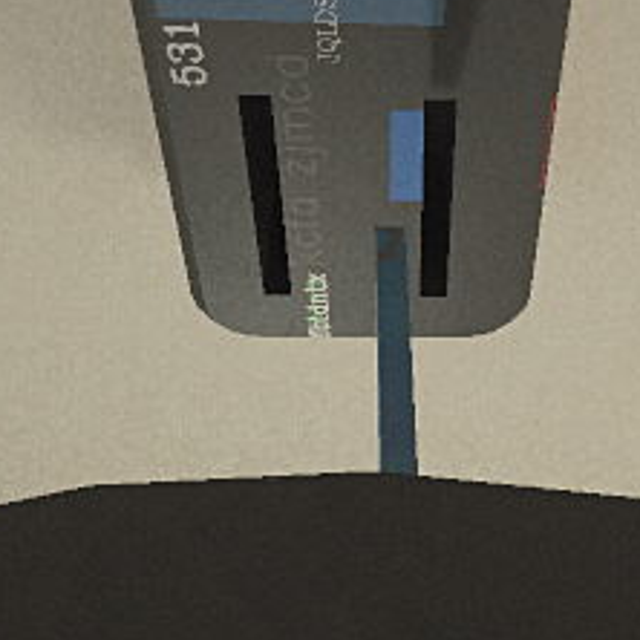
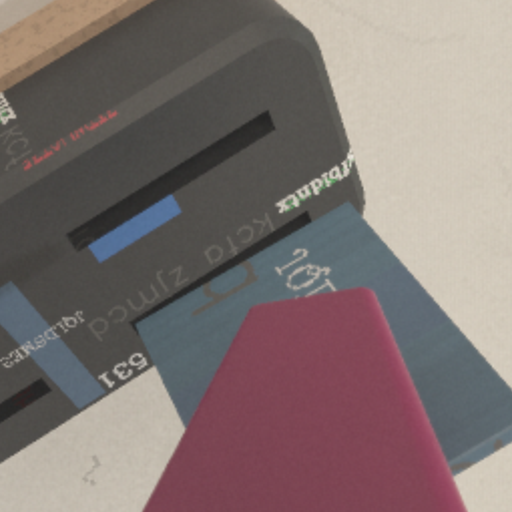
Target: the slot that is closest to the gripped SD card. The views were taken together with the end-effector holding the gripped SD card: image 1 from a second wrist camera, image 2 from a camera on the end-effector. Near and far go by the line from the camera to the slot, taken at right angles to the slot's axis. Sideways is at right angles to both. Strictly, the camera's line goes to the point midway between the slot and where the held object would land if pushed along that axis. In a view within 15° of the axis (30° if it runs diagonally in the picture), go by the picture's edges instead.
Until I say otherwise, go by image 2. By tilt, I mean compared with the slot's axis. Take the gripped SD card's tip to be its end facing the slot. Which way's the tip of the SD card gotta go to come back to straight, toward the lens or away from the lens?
Toward

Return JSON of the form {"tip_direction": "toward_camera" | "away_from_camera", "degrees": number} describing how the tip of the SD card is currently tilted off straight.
{"tip_direction": "away_from_camera", "degrees": 3}

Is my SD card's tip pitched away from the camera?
Yes.

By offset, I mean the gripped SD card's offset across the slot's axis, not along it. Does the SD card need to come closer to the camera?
Yes.

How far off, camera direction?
3.8 mm too far from the camera.

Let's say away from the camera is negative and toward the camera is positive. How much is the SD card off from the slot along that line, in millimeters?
-3.8 mm

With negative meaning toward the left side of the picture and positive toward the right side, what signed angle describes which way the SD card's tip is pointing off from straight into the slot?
+3°

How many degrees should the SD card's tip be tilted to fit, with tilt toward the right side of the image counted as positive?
-3°

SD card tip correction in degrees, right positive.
-3
